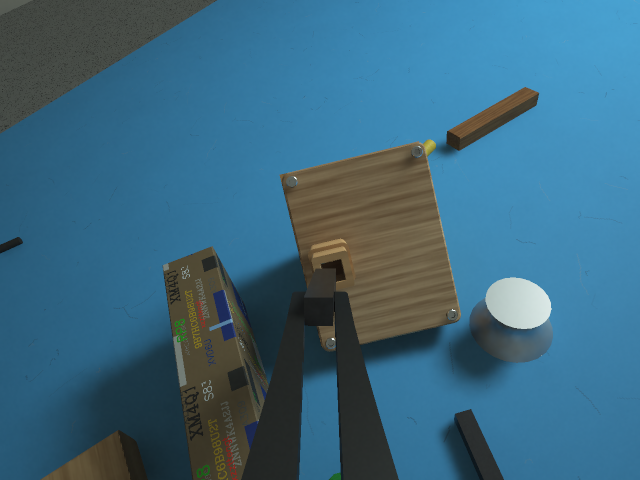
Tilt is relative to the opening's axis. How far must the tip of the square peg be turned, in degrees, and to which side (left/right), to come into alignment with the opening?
3 degrees, left
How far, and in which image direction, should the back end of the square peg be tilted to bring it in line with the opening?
3° to the right
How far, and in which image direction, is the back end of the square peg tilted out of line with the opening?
3° to the left
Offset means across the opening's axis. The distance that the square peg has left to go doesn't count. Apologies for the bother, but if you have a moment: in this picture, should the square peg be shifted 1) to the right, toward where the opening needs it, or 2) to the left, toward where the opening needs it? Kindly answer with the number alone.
1
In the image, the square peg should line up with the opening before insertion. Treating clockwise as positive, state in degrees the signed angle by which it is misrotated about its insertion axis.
+13°
